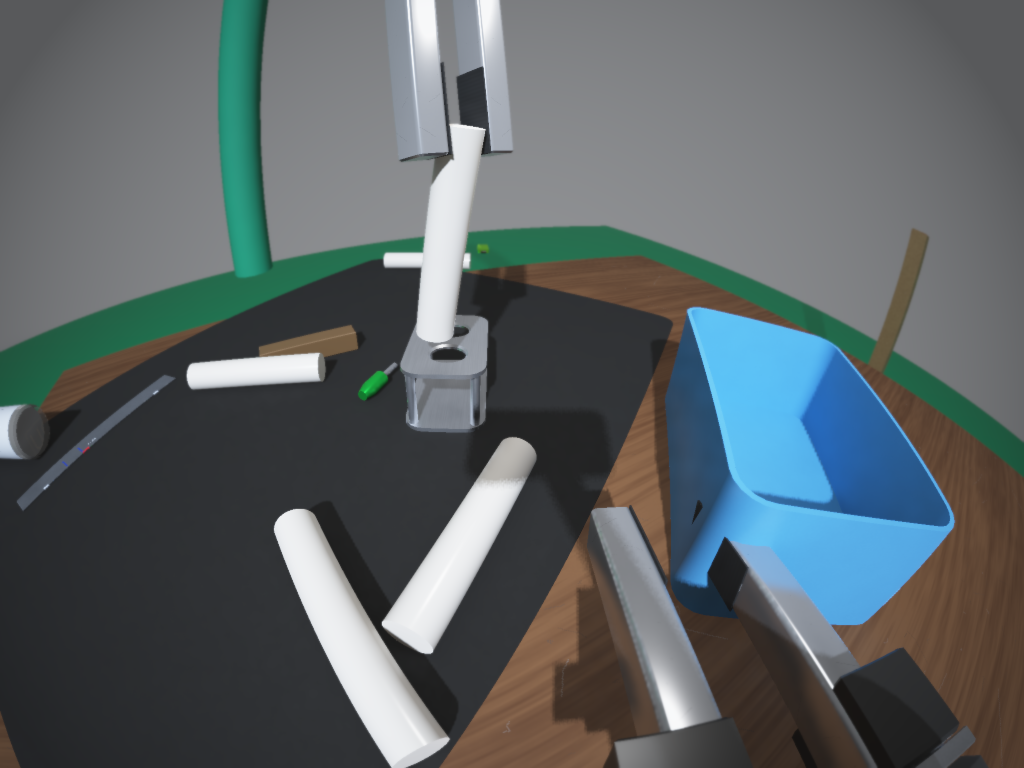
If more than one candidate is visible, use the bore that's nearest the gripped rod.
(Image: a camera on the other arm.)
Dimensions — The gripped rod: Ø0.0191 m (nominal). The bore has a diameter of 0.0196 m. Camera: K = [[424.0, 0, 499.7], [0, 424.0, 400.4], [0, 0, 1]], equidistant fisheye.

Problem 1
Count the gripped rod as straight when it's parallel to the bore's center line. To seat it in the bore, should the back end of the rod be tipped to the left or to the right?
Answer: left
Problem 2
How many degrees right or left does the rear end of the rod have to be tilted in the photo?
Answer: 7° left.
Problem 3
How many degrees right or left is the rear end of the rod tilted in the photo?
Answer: 7° right.
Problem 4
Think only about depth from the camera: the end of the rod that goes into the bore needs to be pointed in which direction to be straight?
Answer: Toward the camera
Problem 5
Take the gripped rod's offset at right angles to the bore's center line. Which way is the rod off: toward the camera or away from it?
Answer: Toward the camera, 5.2 mm.
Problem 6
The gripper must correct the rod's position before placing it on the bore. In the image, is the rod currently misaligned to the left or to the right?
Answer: To the left
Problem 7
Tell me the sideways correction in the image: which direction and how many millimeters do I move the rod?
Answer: Right, 6.6 mm
